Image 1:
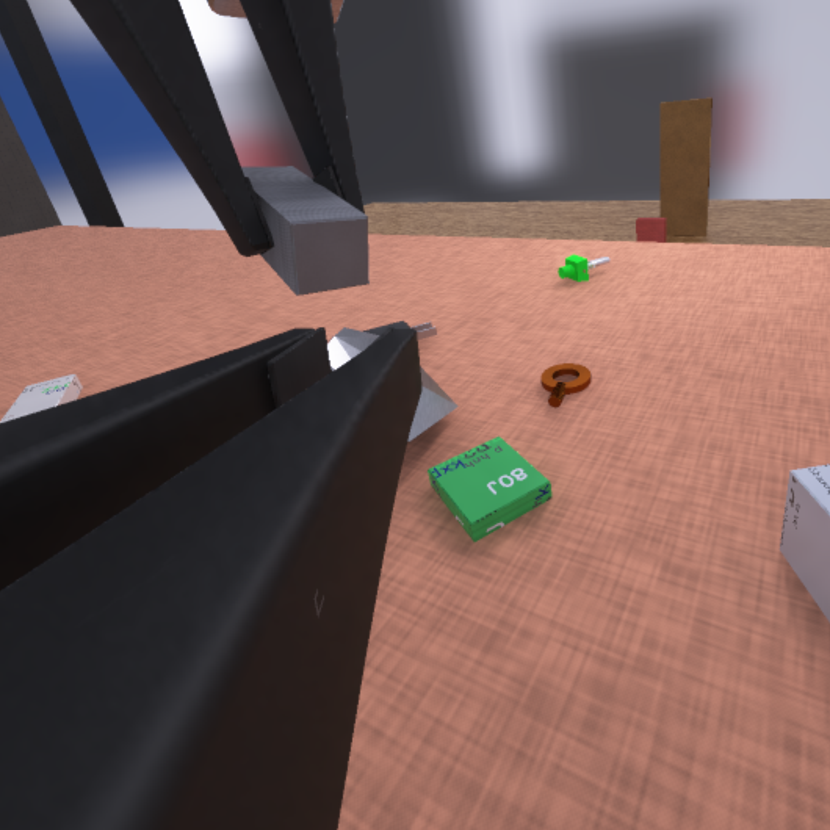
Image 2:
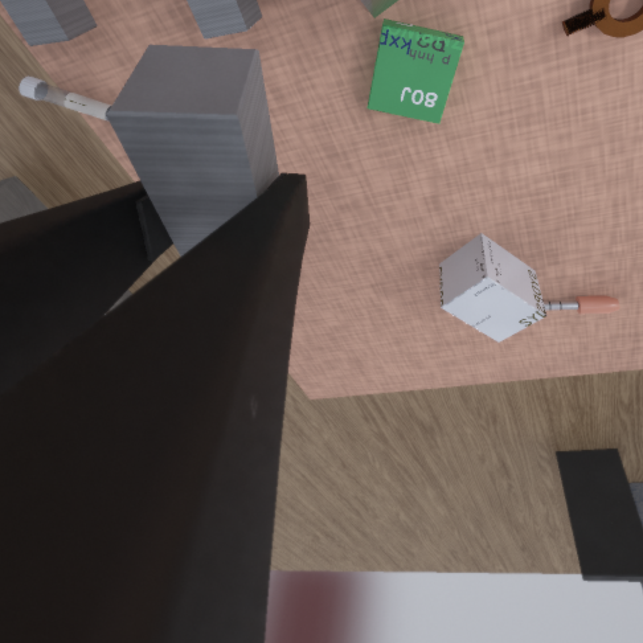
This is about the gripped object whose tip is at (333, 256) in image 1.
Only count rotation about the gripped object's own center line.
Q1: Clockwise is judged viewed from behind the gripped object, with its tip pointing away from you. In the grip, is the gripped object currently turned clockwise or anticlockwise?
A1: anticlockwise
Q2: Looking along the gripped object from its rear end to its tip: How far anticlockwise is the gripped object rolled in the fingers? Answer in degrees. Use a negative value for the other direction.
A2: 5.3
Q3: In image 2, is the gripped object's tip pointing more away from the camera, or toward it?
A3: away
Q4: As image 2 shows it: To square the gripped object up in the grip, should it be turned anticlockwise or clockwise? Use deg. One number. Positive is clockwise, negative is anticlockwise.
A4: 5.3
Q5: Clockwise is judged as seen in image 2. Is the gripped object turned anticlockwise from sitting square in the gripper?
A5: yes
